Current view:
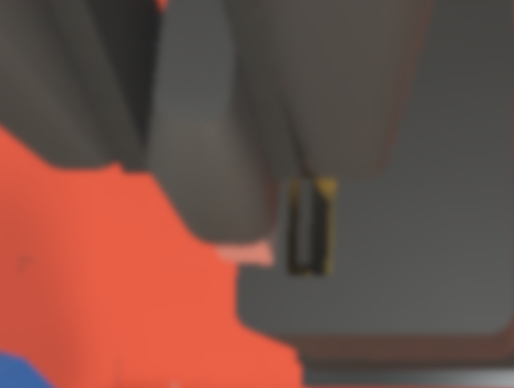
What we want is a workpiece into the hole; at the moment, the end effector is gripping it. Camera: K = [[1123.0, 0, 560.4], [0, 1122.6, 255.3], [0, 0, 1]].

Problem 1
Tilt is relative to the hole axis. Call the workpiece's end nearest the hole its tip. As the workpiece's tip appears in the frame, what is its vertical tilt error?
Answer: Tip tilted down
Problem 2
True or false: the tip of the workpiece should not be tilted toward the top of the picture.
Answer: False
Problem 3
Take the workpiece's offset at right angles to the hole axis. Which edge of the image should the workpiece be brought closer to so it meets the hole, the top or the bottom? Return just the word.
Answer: top
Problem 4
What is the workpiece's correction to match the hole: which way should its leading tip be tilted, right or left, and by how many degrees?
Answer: Right, 8 degrees
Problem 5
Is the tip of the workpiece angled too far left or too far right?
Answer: Too far left
